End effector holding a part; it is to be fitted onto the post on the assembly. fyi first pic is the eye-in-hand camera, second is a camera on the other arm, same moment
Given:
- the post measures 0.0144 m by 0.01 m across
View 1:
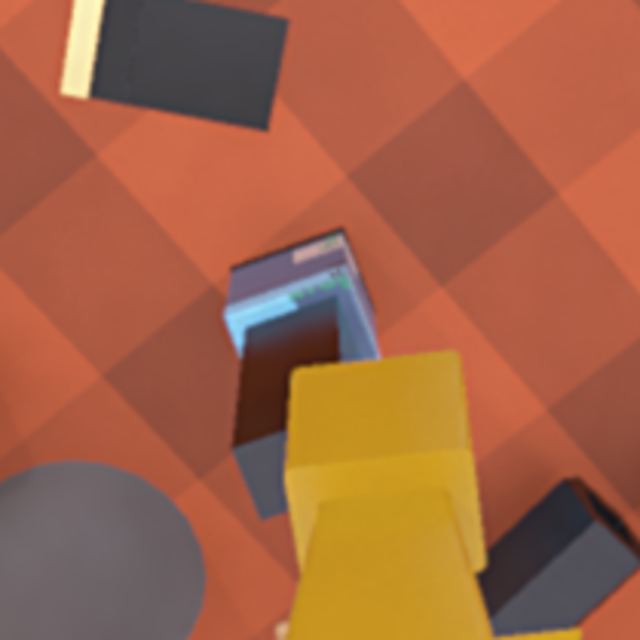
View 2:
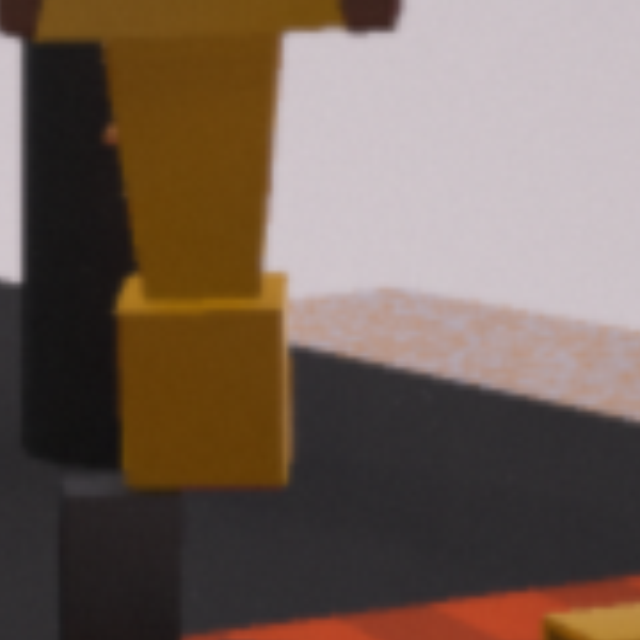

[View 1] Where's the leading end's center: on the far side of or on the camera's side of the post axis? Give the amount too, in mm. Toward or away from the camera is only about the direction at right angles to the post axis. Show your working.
View 1: leading end at (383, 415), post at (302, 466)
View 2: leading end at (209, 465), post at (120, 485)
Let g be the gap along the axis, d the offset away from view 1's camera, and s the offset to the right in view 1
s ≈ 10.0 mm
In view 1 it looks -5.9 mm out along the axis: 0.39 g + 0.92 d - 0.06 s = -5.9
In view 2 it looks 2.7 mm out along the axis: 0.97 g - 0.24 d - 0.05 s = 2.7
Solving: g = 1.7 mm, d = -6.5 mm
Answer: 6.5 mm to the camera's side
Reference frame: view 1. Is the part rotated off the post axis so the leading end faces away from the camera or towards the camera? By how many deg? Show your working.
If it were straight, the part would be seen about 21° from end-on
It's seen about 29° from end-on
Its back end leans 29 - 21 = 8° away from the camera, so its leading end points towards the camera
Answer: 8° towards
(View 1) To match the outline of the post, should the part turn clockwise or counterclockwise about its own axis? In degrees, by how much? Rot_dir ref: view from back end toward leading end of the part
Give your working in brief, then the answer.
Across its leading end, its midline runs from (300, 425) to (467, 406)
Matched to the post, that would run from (304, 440) to (463, 390)
So it's rolled about 12° clockwise
Answer: 12° counterclockwise
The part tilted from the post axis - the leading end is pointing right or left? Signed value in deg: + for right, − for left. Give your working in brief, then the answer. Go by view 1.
Leading end at (383, 415)
30 mm back along its center line: (387, 559)
If it were straight, that would be at (396, 522)
The difference has a component of 10.7 px left
At about 9.76 px/mm, that's 10.7 / 9.76 = 1.1 mm
Its back end leans asin(1.1 / 30) = 2° that way, so its leading end points right
Answer: 2
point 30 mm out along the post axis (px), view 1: (301, 579)
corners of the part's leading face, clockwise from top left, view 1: (290, 368), (460, 348), (473, 462), (309, 481)
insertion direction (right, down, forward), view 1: [-0.04, -0.28, 0.96]
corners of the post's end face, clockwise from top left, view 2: (60, 476), (173, 475), (183, 494), (65, 496)
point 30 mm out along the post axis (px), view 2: (124, 244)
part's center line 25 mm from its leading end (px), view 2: (202, 273)
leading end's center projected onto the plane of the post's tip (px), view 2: (209, 478)
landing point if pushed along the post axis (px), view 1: (382, 410)
